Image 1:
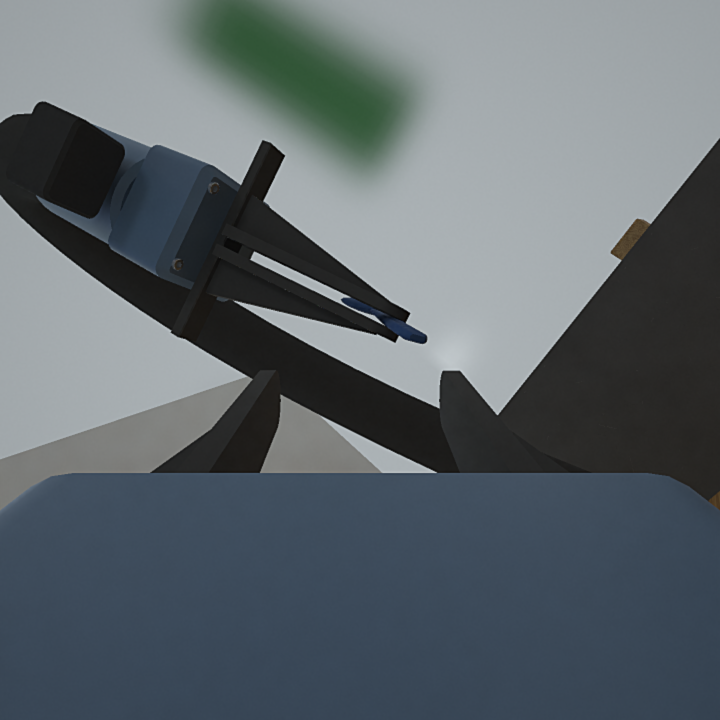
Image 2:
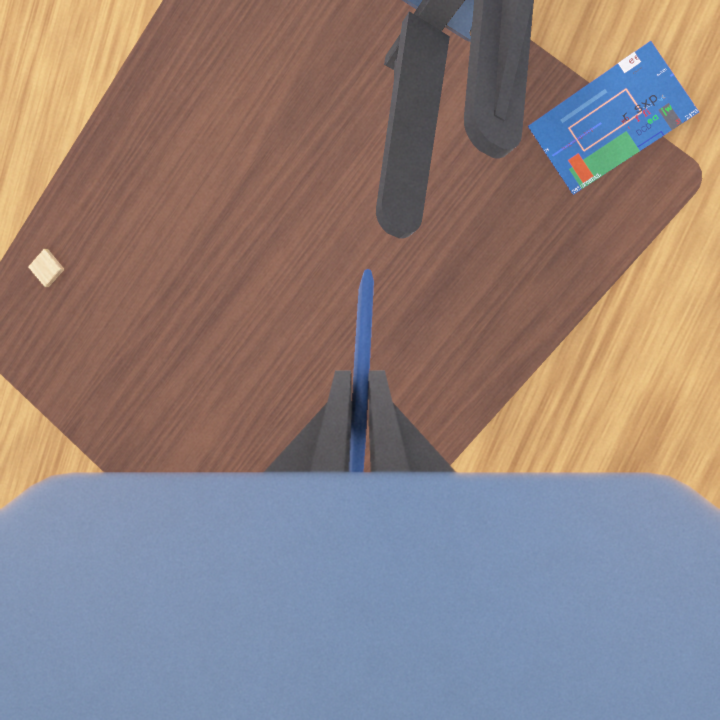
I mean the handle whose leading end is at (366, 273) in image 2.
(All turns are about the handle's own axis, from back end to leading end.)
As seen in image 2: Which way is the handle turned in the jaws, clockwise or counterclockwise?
Clockwise

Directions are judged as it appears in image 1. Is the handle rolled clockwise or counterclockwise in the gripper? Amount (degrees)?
Counterclockwise, 12°
